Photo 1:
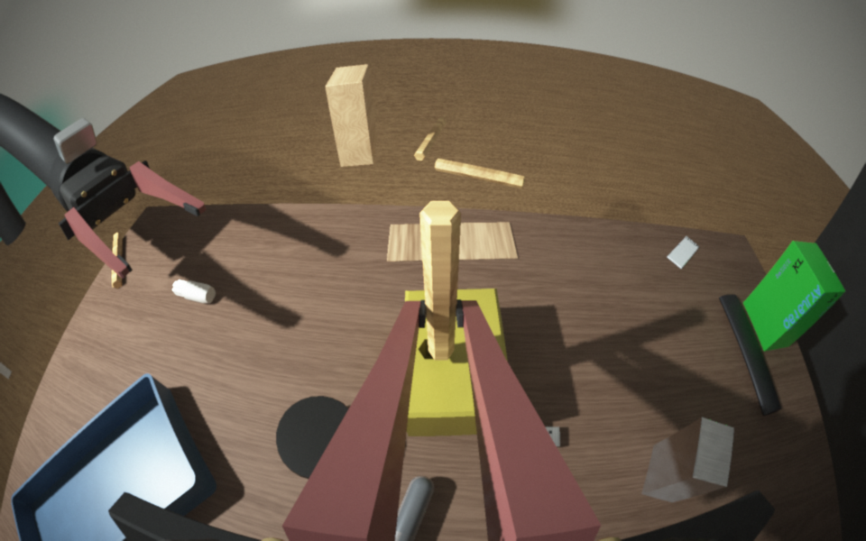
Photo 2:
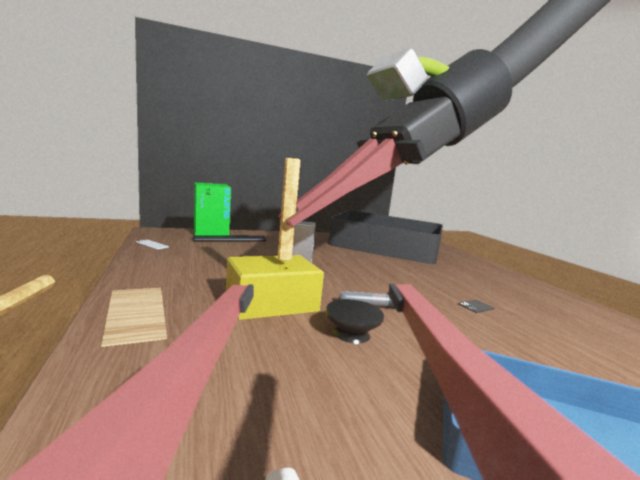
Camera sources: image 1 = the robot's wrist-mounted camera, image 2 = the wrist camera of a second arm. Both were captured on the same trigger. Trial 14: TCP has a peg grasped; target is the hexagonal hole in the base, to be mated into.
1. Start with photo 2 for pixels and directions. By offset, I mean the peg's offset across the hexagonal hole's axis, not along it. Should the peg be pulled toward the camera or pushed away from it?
pulled
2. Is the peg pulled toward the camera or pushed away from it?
pushed
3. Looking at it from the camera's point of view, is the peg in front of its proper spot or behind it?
behind
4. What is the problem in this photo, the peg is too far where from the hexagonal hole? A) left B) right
B
